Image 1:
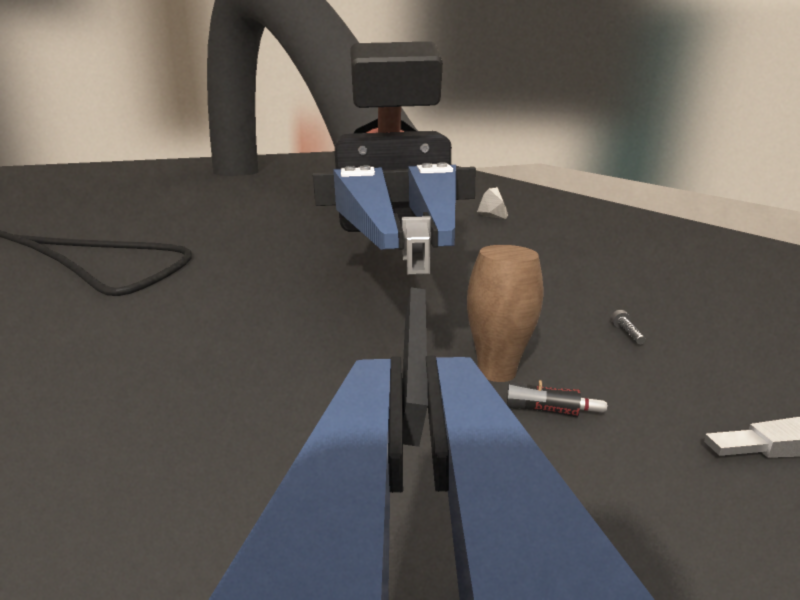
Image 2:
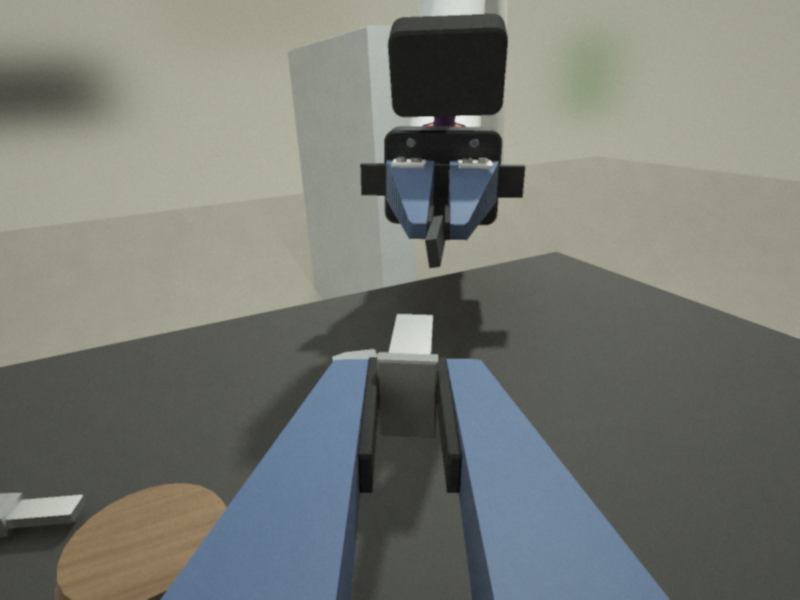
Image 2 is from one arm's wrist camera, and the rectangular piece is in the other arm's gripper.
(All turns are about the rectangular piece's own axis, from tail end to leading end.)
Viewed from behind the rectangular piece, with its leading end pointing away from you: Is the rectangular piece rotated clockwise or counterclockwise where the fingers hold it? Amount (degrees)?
10° clockwise
